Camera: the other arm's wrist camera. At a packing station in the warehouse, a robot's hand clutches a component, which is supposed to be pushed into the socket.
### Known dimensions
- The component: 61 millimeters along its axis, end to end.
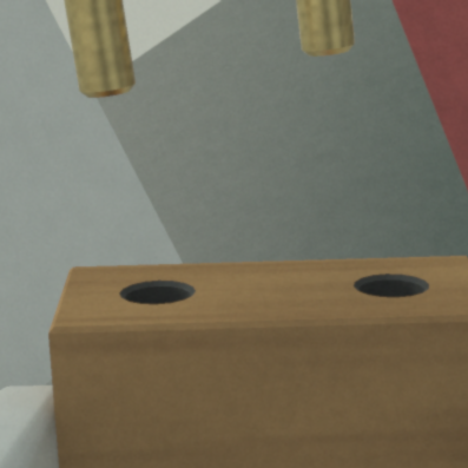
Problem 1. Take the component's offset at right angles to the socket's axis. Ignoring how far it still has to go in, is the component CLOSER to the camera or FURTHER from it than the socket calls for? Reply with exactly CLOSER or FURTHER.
FURTHER
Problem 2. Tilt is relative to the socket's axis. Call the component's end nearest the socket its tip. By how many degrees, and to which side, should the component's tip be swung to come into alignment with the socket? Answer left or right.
6 degrees, left
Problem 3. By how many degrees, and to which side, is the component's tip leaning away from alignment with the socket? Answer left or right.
6 degrees, right
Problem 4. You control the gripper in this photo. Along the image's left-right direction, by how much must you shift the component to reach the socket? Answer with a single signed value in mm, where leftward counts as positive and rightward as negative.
-3.8 mm
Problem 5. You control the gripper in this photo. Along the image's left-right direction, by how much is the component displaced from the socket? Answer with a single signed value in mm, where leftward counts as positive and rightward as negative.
+3.8 mm
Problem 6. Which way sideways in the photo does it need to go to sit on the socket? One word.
right
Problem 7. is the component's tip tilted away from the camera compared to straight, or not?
no
